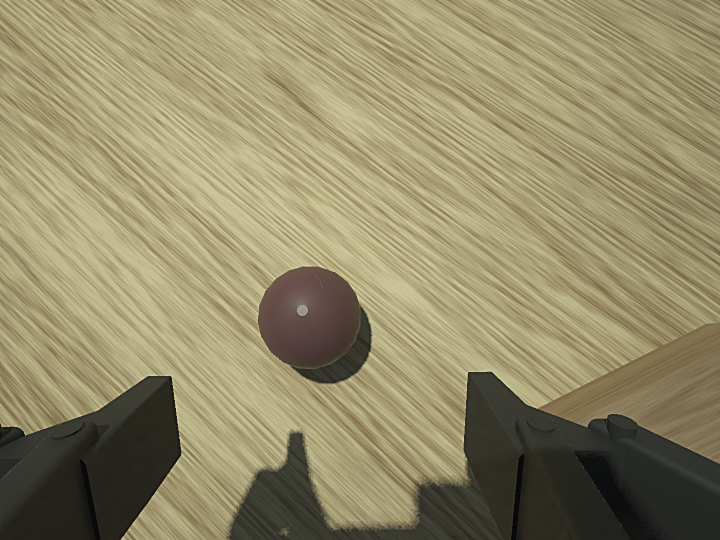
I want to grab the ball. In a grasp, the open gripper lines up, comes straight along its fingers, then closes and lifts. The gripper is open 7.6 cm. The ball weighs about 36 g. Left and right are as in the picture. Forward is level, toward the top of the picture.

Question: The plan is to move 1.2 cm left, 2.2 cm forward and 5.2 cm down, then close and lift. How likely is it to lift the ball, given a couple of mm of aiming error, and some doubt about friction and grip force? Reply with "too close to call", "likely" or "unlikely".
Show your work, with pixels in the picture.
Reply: Open fingertips: [218, 338] and [396, 335]
Their height above the table: 4.1 cm
Way in: clear.
The fingers overlap it by 0.4 cm from their tips.
They meet a corner or a slope.
That's too steep for friction to hold.
Answer: unlikely

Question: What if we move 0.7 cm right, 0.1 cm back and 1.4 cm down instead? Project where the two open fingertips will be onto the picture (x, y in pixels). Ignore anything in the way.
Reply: [224, 412] and [475, 409]

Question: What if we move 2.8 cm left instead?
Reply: [70, 416] and [360, 412]

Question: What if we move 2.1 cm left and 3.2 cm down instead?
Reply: [163, 400] and [378, 398]

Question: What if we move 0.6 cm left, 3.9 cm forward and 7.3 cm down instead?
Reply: [251, 305] and [404, 303]

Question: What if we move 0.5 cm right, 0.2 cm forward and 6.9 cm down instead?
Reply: [264, 384] and [429, 382]

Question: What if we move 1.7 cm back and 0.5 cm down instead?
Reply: [179, 481] and [464, 476]

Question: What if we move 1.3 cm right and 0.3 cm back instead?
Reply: [224, 428] and [515, 424]
